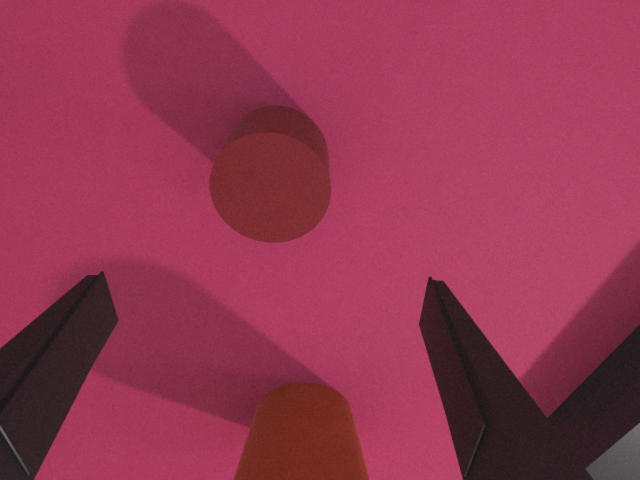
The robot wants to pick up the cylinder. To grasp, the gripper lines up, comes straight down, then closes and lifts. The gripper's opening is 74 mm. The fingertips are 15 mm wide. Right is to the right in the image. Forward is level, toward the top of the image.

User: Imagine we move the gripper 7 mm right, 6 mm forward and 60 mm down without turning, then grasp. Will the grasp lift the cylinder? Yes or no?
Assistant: Yes

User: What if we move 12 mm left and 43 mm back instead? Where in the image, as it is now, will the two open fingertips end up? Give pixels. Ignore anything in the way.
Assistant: [107, 411] and [362, 414]

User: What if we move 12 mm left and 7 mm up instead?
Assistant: [46, 317] and [379, 322]

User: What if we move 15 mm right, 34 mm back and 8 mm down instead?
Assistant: [202, 368] and [451, 371]

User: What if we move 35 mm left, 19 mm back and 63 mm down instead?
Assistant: [101, 230] and [292, 234]
